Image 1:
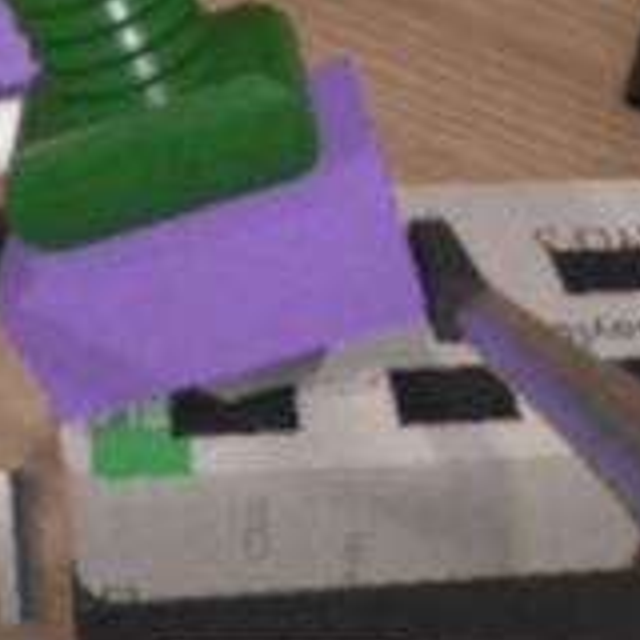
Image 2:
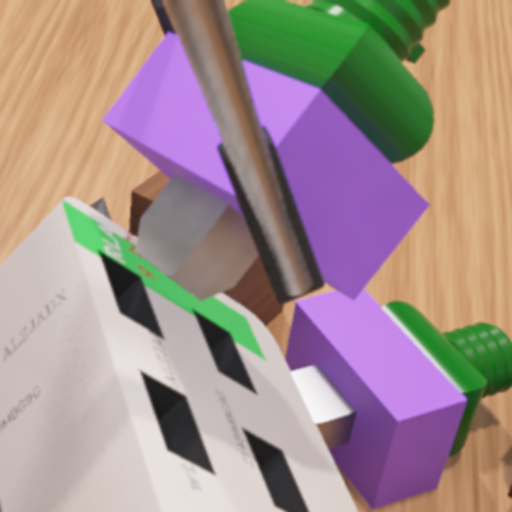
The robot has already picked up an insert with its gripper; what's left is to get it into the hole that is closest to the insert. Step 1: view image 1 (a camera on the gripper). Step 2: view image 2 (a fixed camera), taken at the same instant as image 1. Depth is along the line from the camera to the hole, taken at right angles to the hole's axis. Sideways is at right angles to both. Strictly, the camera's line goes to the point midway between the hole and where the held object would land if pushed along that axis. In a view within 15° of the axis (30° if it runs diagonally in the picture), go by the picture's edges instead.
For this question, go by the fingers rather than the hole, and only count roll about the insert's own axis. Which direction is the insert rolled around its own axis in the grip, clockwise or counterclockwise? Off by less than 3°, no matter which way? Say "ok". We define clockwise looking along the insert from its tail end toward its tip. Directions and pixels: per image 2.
Counterclockwise
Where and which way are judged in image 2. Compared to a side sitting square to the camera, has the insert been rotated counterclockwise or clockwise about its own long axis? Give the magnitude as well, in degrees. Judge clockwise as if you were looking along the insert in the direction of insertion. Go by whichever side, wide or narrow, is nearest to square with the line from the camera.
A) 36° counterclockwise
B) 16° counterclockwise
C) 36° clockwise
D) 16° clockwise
A
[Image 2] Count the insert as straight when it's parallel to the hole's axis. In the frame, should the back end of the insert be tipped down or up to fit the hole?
down
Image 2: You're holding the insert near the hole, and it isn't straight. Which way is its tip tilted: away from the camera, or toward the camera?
toward
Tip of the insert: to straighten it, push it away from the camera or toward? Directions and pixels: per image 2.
Away
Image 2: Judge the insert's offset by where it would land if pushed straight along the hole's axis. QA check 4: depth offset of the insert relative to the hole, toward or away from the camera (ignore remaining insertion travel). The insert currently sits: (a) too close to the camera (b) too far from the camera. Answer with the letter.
a
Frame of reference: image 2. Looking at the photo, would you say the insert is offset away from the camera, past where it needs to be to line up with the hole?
No
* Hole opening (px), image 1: x=233, y=405
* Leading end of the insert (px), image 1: x=270, y=367
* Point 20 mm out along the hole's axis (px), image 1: x=236, y=317
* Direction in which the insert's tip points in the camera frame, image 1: [0.31, 0.75, 0.59]
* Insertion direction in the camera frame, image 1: [-0.05, 0.76, 0.65]
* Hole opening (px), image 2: x=130, y=293
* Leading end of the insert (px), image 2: x=167, y=276
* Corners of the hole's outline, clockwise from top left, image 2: x=97, y=248, x=141, y=276, x=165, y=340, x=119, y=313
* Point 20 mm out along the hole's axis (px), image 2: x=200, y=225
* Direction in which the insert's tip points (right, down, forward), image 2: [-0.61, 0.79, 0.10]
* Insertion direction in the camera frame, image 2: [-0.65, 0.63, 0.41]
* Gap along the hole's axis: 9.7 mm
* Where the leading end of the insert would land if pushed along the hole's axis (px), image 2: x=133, y=309
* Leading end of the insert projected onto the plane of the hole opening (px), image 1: x=268, y=408
